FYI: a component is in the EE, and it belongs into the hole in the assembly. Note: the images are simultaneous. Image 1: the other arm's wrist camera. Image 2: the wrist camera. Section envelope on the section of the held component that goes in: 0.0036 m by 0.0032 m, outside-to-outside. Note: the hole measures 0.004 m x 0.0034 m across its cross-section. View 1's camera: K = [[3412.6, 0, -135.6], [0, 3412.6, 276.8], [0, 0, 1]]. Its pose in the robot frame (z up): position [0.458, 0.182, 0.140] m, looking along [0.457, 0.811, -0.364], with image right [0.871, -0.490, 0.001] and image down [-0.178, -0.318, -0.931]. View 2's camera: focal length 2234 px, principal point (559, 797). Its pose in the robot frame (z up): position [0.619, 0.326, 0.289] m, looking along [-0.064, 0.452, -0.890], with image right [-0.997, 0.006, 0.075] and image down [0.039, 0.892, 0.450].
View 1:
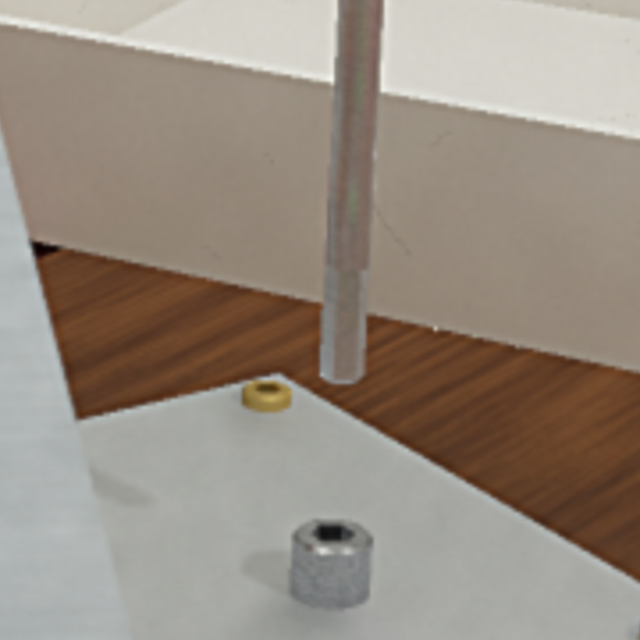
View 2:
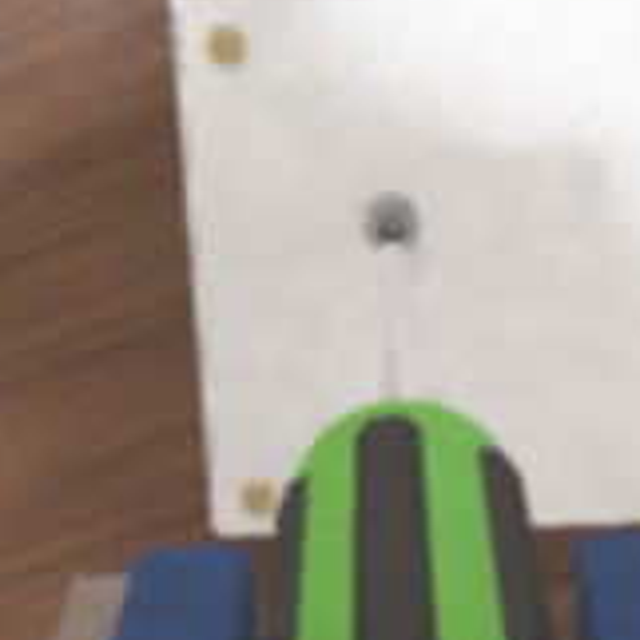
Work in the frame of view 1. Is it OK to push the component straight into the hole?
Yes. It's lined up and straight, so push it straight in.
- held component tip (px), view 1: (341, 377)
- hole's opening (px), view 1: (333, 533)
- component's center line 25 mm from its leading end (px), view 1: (356, 87)
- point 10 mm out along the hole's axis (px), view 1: (339, 424)
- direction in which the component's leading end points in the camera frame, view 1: [0.00, 0.93, 0.37]
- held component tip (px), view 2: (392, 256)
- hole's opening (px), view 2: (391, 228)
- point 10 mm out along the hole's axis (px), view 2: (392, 247)
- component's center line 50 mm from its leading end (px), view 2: (399, 379)
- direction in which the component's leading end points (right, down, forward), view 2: [-0.08, -0.45, 0.89]
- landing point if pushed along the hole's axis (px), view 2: (391, 229)
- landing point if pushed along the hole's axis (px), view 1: (332, 533)
